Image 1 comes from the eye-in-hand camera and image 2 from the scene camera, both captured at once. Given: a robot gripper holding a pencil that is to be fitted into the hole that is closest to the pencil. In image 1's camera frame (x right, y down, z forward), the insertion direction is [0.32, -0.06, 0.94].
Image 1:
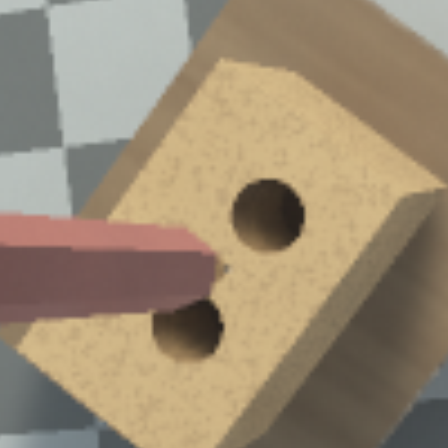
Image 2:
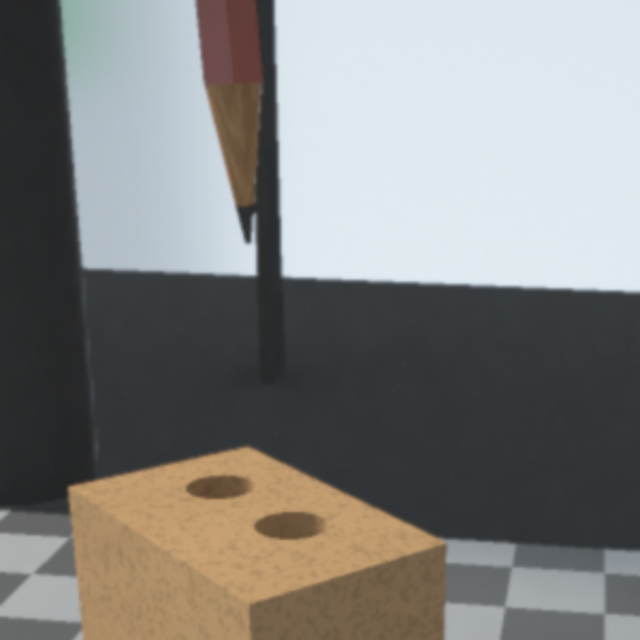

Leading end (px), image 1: (226, 268)
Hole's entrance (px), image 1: (267, 216)
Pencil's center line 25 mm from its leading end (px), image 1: (174, 268)
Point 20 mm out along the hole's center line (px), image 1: (236, 221)
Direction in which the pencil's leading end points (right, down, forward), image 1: [0.32, 0.00, 0.95]
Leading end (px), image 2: (248, 243)
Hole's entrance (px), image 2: (220, 486)
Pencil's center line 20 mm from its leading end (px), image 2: (234, 102)
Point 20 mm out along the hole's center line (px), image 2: (214, 364)
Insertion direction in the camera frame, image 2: [-0.02, 0.93, 0.37]
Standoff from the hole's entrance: 3.81 cm
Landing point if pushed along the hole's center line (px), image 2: (257, 483)
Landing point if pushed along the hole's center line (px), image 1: (287, 251)

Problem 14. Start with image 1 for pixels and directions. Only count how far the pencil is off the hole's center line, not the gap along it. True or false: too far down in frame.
True

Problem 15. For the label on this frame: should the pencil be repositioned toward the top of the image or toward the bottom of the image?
Top

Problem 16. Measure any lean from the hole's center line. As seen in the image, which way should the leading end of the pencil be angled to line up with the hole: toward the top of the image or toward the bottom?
top

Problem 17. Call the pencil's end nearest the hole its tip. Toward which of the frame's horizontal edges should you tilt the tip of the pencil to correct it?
Toward the top edge
